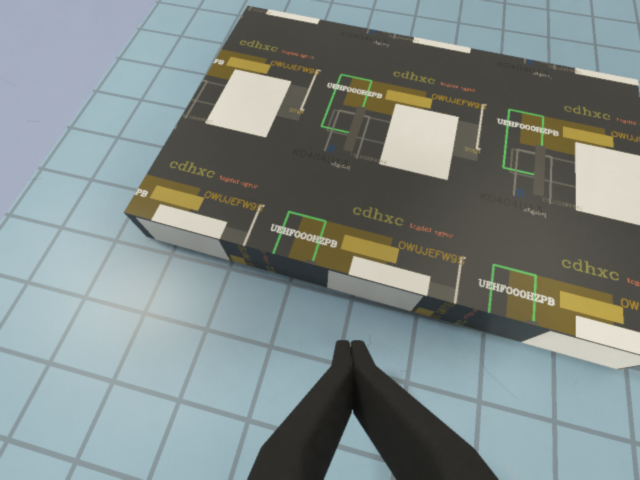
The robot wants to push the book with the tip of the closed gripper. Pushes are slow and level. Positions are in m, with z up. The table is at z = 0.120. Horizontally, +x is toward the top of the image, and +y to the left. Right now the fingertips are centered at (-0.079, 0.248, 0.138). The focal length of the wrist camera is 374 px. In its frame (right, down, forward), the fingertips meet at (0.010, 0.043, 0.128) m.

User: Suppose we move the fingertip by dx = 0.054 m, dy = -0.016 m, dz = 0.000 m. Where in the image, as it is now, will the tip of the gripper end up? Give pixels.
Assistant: (385, 225)

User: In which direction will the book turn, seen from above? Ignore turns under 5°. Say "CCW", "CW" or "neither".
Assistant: neither
